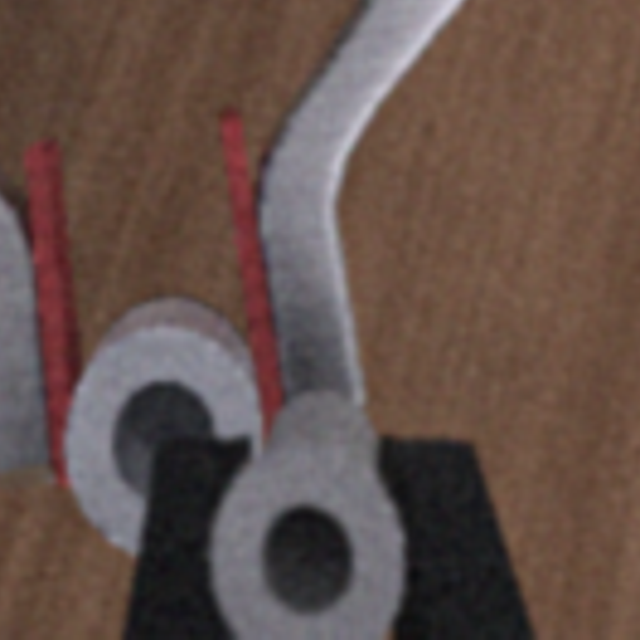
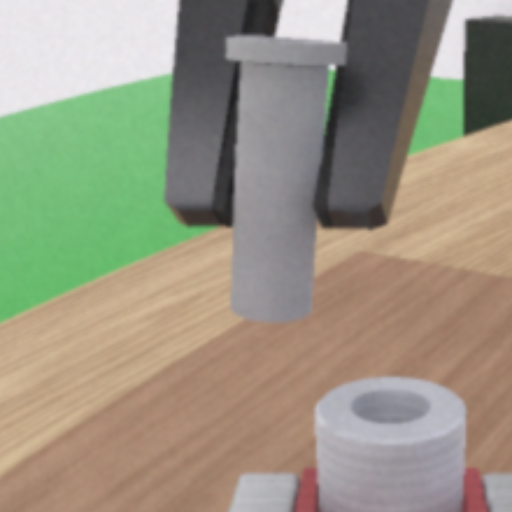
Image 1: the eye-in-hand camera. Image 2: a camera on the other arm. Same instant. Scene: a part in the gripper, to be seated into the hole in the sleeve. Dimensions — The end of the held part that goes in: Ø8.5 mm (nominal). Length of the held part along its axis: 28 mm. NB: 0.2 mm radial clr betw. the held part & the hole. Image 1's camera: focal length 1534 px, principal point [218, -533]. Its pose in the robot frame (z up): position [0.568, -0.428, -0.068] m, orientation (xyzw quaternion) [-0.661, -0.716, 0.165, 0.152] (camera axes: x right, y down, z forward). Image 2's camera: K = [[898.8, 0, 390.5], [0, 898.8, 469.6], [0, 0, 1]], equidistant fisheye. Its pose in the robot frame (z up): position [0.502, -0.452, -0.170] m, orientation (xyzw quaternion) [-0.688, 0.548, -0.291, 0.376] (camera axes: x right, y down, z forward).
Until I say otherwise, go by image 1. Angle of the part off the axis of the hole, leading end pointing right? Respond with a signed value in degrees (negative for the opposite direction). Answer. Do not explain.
6
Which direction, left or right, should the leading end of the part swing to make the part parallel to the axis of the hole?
left
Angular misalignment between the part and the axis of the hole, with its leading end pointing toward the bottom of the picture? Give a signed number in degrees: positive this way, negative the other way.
-1
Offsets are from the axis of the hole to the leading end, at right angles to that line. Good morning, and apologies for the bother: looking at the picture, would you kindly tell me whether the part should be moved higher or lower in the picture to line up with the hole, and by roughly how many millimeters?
Lower, by 1.2 mm
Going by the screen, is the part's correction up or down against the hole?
The correction is down on the screen.
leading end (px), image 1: [322, 453]
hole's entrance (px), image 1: [164, 441]
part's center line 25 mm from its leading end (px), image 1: [309, 545]
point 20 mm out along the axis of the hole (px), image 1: [155, 500]
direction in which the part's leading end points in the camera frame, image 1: [0.10, 0.37, 0.93]
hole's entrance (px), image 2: [390, 405]
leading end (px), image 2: [270, 308]
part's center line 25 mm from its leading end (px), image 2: [284, 70]
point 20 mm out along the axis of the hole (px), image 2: [390, 226]
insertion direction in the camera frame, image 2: [0.00, 0.87, 0.49]
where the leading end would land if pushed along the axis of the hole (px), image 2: [276, 403]
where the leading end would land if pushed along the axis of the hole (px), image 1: [314, 424]
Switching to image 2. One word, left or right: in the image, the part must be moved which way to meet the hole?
right
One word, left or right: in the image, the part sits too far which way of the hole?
left
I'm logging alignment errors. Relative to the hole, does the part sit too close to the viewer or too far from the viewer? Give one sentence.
It sits too far from the viewer.
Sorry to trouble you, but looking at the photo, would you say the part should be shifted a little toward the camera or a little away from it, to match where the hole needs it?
toward
